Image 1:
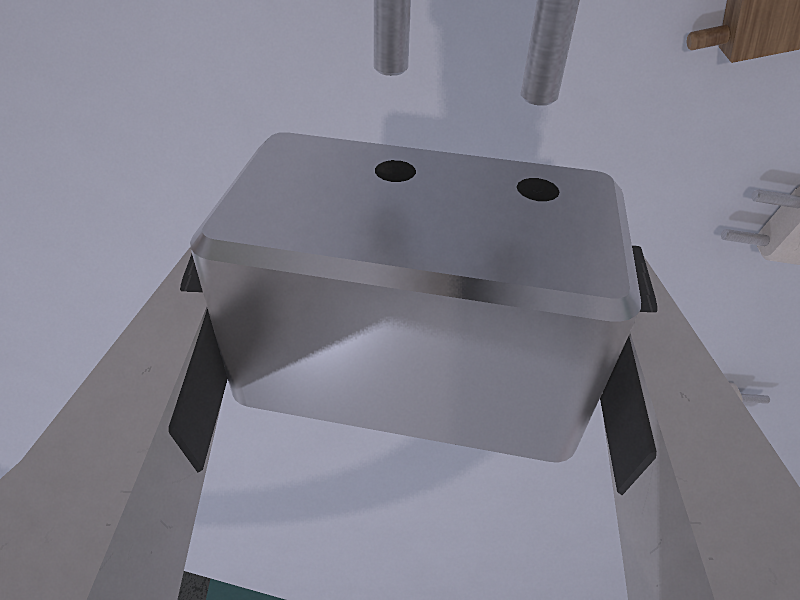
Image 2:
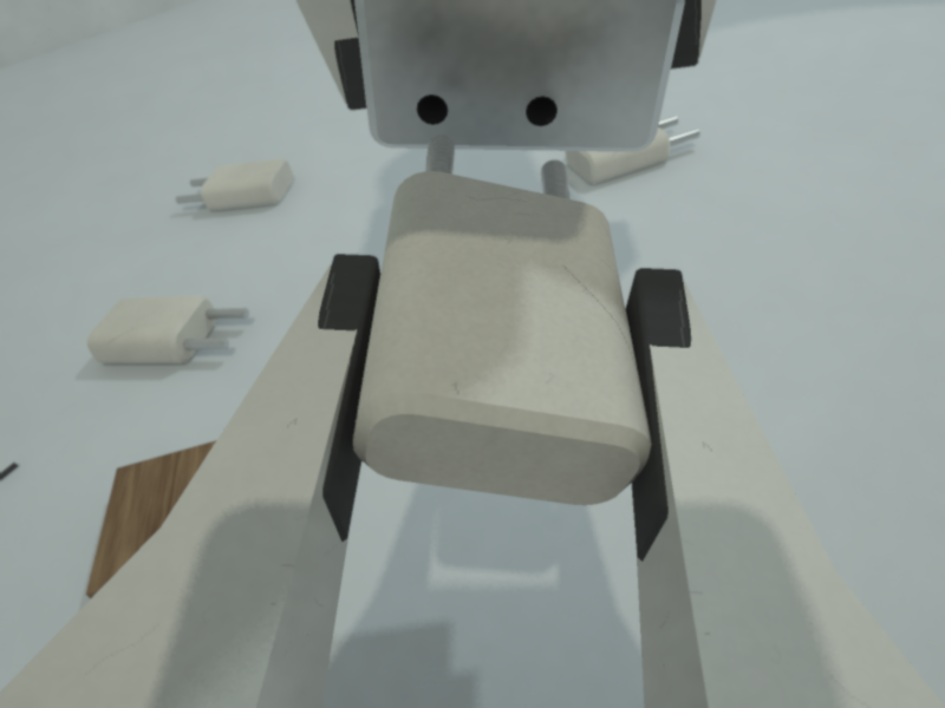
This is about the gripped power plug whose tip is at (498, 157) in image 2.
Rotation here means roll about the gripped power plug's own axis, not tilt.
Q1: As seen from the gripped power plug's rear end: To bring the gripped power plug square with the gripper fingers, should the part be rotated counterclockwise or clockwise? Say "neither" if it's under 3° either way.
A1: Counterclockwise
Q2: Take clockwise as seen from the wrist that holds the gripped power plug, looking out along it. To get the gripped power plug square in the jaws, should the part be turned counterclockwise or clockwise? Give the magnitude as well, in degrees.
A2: Counterclockwise, 13°
